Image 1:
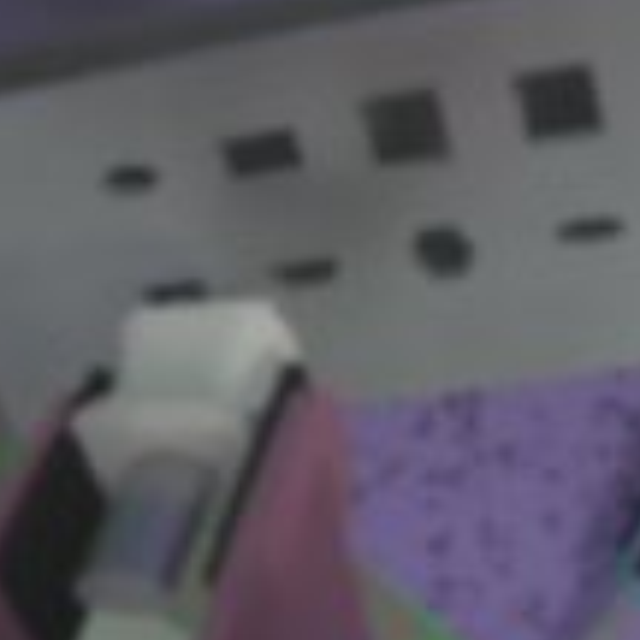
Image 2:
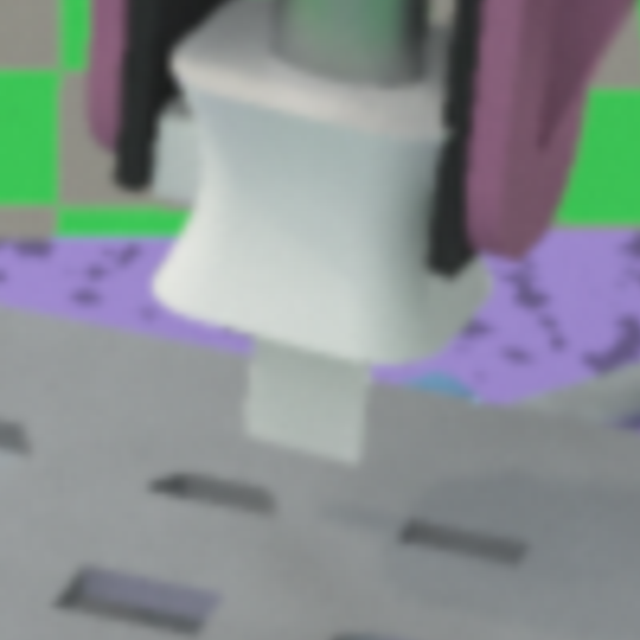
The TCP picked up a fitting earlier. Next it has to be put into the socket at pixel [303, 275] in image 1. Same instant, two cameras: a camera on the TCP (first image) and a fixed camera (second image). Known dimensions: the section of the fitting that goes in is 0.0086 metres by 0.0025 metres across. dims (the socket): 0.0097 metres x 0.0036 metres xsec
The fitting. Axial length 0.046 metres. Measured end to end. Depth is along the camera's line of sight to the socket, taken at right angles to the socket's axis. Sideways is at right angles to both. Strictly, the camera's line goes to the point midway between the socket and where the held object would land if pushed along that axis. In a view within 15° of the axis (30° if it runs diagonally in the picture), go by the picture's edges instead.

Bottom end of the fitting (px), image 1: [247, 308]
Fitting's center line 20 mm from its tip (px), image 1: [197, 417]
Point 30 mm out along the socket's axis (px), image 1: [240, 434]
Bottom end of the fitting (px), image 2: [308, 443]
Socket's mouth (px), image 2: [218, 491]
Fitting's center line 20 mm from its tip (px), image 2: [334, 182]
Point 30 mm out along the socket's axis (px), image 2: [236, 103]
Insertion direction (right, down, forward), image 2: [-0.04, 0.86, 0.51]
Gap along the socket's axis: 5.1 mm
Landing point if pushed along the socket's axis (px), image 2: [305, 507]
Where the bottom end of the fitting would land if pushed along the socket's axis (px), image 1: [258, 284]

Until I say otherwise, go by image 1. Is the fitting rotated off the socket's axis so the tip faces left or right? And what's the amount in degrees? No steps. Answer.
1° right

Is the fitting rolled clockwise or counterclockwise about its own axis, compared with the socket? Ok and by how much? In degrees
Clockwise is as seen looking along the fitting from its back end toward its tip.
3° clockwise

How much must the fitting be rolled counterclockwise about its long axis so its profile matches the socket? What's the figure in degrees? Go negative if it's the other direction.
3

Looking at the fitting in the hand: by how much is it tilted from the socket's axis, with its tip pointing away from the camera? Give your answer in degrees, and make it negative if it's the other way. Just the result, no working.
-2

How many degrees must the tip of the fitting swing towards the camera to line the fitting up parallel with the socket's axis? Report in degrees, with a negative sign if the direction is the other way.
-2

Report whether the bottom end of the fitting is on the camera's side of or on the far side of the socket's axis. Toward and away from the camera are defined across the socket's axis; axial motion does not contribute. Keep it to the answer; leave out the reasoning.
Far side

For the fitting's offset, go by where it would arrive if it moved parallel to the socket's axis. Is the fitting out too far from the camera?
Yes
